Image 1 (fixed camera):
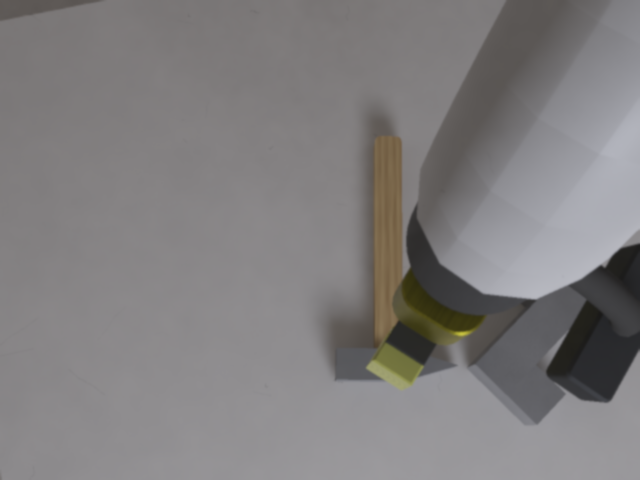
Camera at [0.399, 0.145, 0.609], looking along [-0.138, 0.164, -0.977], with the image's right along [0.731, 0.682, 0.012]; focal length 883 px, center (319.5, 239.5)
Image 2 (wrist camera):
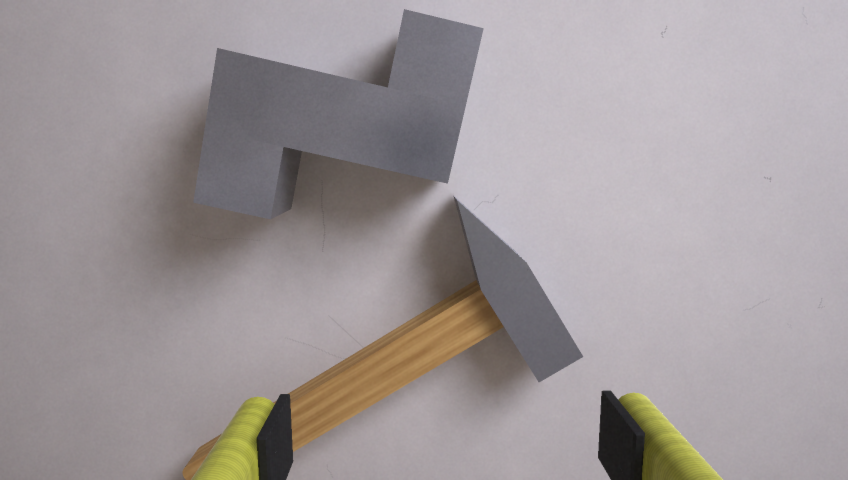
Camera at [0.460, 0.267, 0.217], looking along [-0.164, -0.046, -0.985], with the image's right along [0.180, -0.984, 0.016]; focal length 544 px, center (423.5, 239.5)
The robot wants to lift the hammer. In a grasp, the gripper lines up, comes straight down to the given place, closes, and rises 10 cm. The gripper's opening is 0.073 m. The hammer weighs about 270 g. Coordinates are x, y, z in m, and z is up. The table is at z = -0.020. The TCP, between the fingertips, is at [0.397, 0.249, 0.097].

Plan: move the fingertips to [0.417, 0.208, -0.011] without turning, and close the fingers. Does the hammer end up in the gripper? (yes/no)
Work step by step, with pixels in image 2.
Open fingertips: [448, 273] and [617, 272]
Their height above the table: 0.009 m
Way in: clear.
The fingers overlap it by 0.012 m from their tips.
Width at the pads: 0.027 m
Once gripped, the pads press on it about 10° from head-on.
Weight: about 270 g
Center of mass: [496, 307], 0.014 m horizontally from the middle of where it's gripped
The pads can hold that.
Answer: yes
